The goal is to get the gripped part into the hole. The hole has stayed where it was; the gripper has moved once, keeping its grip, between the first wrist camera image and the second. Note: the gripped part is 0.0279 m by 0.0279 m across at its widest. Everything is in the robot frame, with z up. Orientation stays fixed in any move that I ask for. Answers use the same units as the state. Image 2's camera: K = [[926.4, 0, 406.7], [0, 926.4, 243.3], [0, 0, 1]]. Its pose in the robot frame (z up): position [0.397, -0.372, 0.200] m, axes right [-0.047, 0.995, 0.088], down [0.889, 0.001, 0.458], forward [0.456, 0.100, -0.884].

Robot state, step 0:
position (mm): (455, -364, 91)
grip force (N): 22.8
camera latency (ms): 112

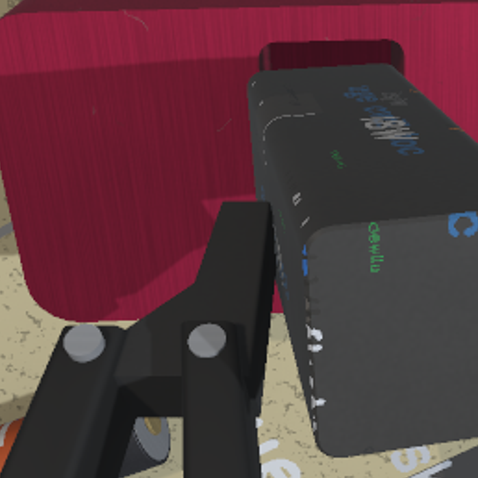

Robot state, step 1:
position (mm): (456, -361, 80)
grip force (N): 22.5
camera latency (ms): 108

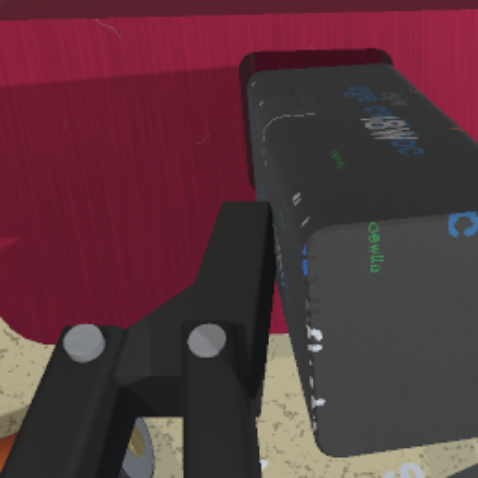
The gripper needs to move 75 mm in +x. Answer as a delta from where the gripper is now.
(75, 0, 0)
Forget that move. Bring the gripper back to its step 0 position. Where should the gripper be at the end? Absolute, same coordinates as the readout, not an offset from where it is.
(455, -364, 91)
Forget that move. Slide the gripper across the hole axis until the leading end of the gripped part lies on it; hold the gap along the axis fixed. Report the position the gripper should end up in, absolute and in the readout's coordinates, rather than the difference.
(455, -362, 80)
